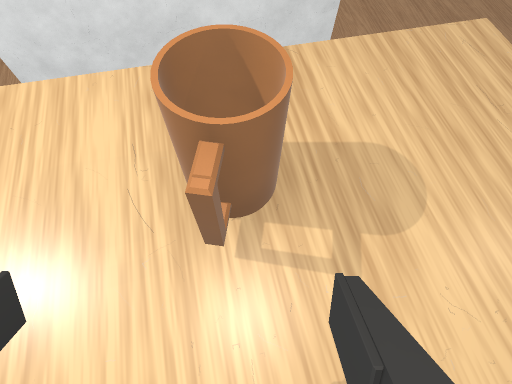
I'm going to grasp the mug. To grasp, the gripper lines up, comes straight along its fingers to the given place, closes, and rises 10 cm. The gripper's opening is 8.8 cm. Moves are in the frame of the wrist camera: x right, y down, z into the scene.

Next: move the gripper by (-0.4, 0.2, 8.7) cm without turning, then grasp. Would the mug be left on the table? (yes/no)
yes
